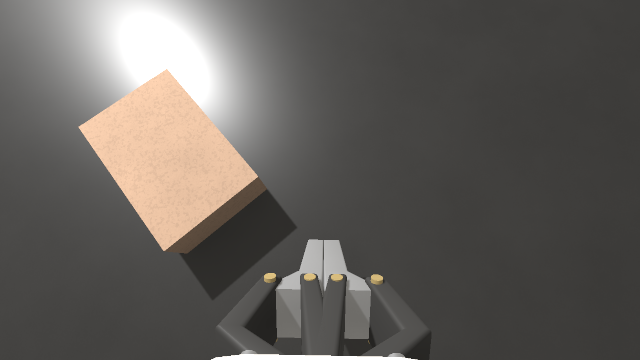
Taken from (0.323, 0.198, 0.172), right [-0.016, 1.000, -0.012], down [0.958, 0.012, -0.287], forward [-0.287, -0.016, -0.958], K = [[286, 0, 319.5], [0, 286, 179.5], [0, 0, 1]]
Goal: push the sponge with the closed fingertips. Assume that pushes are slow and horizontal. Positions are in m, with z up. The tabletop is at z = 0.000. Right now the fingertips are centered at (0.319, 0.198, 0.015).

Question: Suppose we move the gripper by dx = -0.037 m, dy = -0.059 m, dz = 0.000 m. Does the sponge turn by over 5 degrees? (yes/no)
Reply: no
